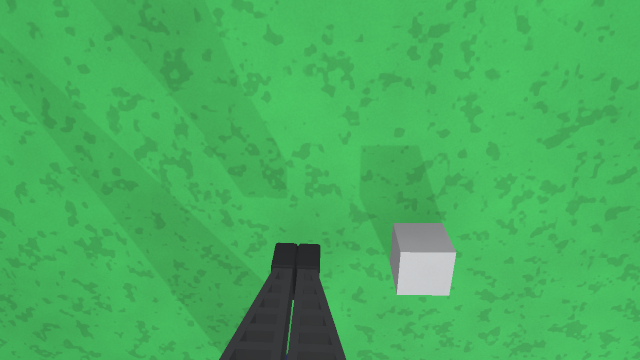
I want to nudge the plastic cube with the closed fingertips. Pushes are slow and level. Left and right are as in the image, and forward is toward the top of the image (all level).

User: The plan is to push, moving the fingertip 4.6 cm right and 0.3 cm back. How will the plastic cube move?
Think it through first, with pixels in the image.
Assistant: The push goes from (298, 259) to (404, 266).
In the image, it goes mostly right.
The center of mass is at (420, 258). Projected to the push's height, it's at (423, 267).
The push's line passes through the center of mass.
Pushing right, through the center of mass, slides it with almost no turn.
Answer: It slides along with almost no turn.

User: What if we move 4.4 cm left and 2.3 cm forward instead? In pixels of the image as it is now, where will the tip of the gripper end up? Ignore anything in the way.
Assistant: (190, 213)

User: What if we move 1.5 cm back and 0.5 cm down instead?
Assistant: (299, 278)

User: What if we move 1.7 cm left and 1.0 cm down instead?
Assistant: (262, 245)
